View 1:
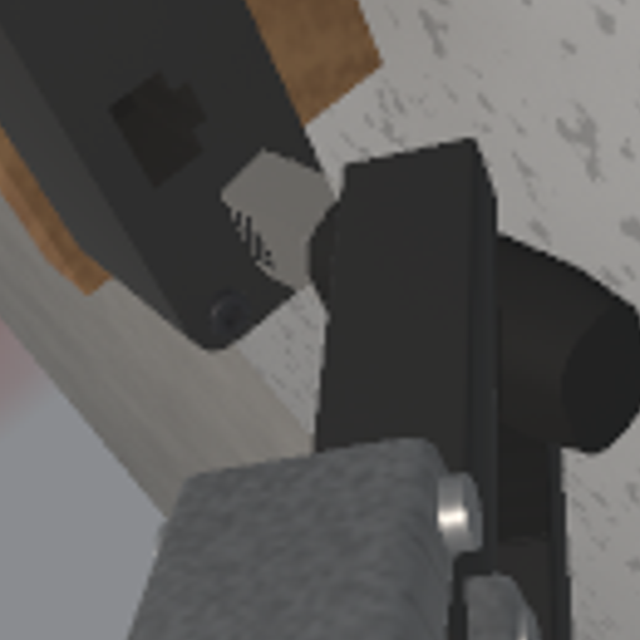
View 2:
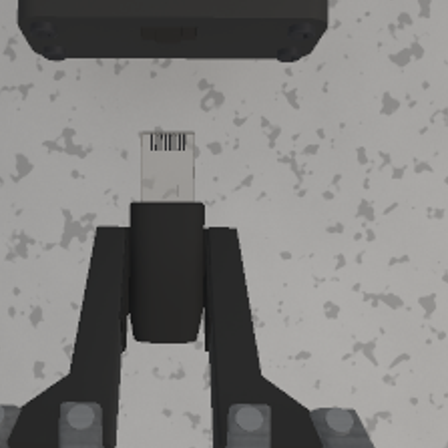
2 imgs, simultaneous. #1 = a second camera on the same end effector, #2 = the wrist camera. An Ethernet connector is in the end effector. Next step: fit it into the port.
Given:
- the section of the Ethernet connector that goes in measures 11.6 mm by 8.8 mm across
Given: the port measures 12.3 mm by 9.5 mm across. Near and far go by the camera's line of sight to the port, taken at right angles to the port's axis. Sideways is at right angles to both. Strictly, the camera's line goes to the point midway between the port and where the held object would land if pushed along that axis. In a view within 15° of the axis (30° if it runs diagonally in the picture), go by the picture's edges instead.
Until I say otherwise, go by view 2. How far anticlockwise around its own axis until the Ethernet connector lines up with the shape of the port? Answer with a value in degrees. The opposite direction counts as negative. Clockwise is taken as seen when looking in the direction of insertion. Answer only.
0

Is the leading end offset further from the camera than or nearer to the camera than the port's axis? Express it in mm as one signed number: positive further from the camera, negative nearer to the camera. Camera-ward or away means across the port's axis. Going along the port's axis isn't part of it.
-1

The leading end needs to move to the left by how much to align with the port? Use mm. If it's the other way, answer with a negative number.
0

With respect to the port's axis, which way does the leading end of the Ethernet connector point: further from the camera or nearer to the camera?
nearer
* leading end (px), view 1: (261, 210)
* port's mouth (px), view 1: (157, 130)
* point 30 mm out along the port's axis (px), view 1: (312, 237)
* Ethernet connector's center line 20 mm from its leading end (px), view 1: (397, 277)
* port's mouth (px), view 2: (168, 33)
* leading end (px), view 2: (168, 133)
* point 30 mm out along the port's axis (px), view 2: (167, 169)
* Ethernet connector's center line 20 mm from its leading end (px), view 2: (166, 224)
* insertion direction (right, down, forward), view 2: [0.01, -1.00, 0.00]
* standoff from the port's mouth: 22 mm
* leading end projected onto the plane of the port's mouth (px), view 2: (169, 32)
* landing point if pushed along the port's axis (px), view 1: (151, 134)

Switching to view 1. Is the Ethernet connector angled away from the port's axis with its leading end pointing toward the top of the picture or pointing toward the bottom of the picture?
down

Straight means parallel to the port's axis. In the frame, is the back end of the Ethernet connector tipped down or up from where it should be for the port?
up
